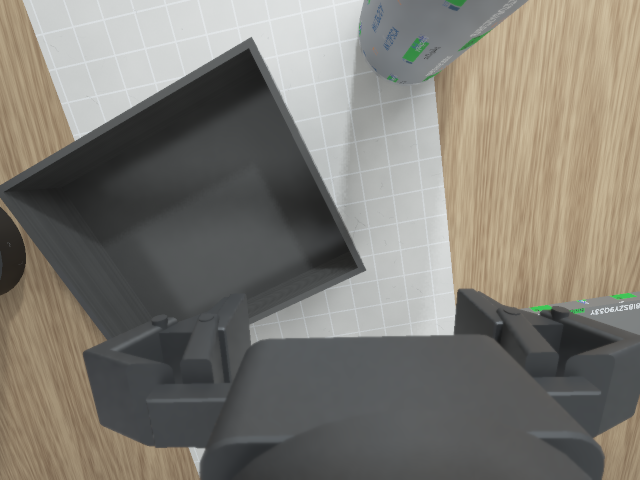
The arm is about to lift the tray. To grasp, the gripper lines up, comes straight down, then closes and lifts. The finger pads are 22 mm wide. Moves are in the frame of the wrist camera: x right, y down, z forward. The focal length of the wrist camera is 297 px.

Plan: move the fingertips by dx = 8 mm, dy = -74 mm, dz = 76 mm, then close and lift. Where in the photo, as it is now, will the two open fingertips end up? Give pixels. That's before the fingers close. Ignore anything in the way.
(289, 176) and (414, 173)

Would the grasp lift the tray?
Yes

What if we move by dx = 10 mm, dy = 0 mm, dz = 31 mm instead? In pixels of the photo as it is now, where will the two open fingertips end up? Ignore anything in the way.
(283, 304) and (446, 301)

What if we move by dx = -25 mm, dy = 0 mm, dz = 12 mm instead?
(198, 314) and (384, 310)

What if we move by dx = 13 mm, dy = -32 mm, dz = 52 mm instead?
(293, 240) and (436, 237)

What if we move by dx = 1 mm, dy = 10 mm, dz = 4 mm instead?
(253, 341) and (450, 337)
